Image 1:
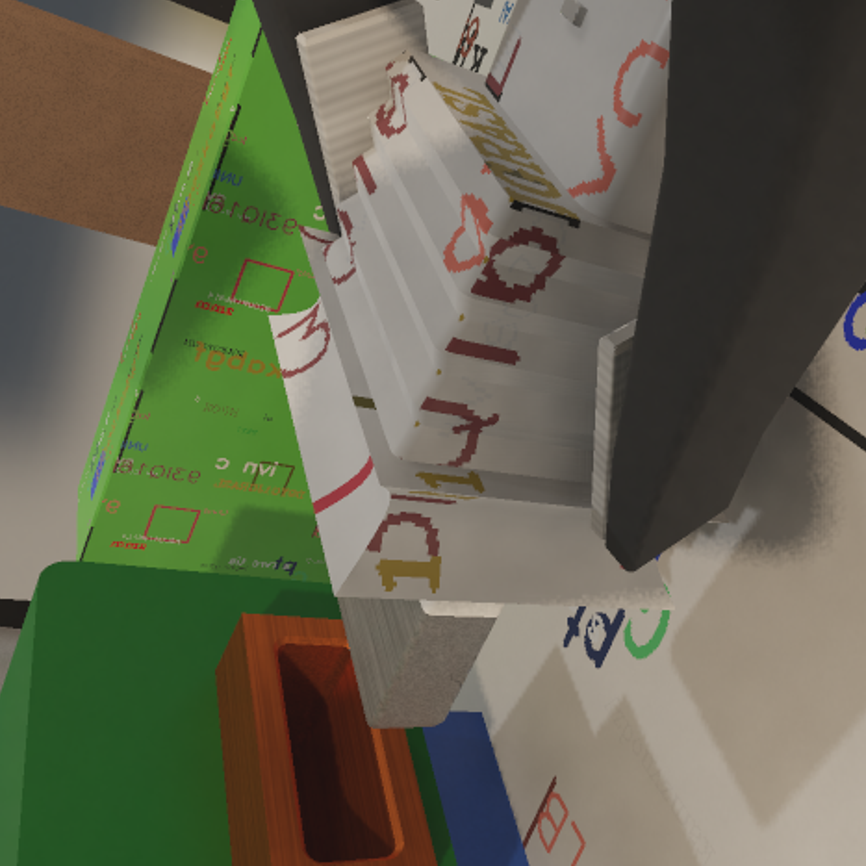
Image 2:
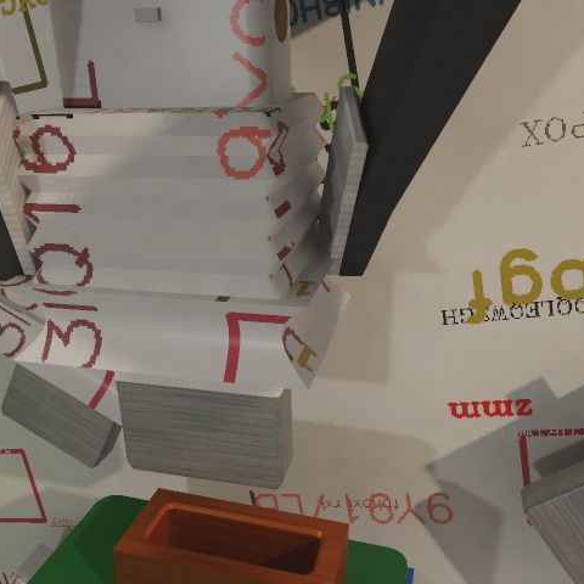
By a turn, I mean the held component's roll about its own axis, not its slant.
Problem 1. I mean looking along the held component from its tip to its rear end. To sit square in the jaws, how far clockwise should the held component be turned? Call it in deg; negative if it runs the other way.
+21
